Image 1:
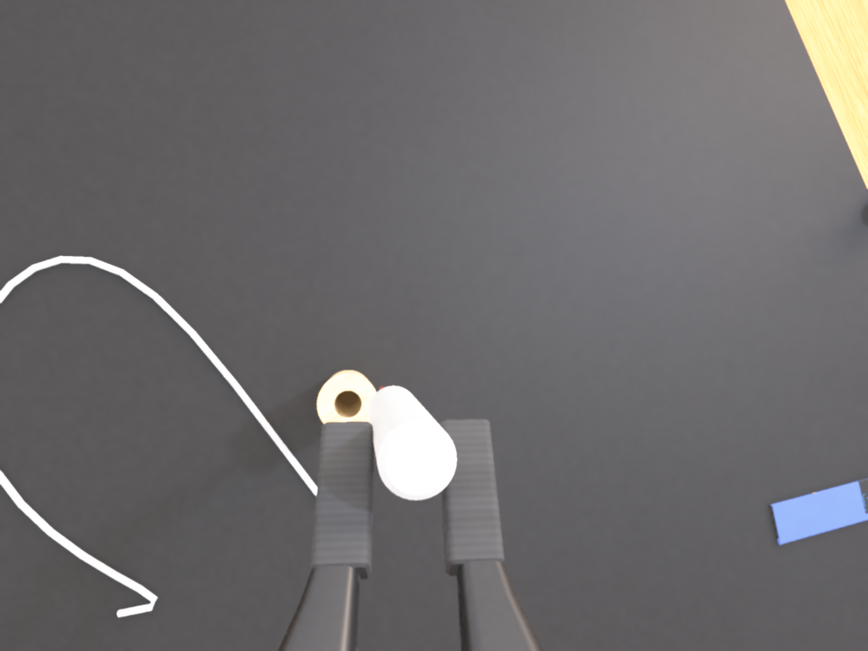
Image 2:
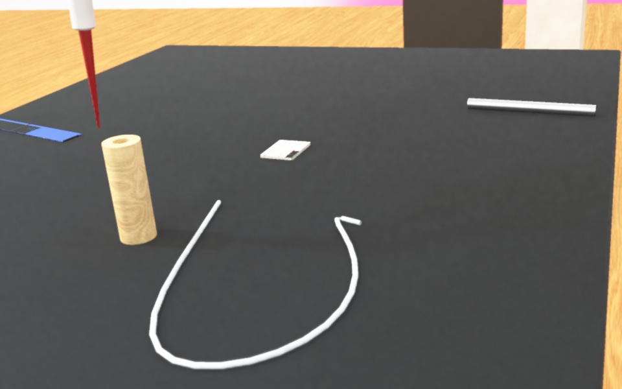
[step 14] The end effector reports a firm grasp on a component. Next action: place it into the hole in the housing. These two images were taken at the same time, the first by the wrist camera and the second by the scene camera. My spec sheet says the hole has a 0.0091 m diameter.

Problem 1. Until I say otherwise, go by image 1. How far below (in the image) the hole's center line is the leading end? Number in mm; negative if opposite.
-5
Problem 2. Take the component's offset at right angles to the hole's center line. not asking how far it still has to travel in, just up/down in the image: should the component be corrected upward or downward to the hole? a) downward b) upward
a
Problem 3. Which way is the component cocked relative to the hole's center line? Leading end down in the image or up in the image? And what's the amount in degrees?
3 degrees up
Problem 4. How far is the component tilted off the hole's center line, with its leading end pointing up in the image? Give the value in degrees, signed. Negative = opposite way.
+3
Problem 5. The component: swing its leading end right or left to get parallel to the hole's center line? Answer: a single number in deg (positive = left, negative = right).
0
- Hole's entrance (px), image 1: [348, 404]
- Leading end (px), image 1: [382, 388]
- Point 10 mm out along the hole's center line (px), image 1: [347, 406]
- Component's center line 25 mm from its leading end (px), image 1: [386, 397]
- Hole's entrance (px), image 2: [121, 141]
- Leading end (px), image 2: [99, 127]
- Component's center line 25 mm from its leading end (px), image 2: [92, 80]
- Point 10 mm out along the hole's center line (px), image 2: [117, 122]
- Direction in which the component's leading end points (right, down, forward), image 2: [0.03, 0.93, 0.37]
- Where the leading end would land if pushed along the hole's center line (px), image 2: [101, 140]
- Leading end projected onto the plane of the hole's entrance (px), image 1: [381, 387]
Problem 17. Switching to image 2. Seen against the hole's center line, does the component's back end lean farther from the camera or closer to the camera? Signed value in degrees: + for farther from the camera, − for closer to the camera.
+1
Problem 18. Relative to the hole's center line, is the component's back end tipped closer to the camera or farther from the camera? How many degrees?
1 degree farther
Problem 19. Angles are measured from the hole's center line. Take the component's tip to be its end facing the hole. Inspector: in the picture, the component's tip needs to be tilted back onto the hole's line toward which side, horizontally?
Right
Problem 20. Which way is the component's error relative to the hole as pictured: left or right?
Left
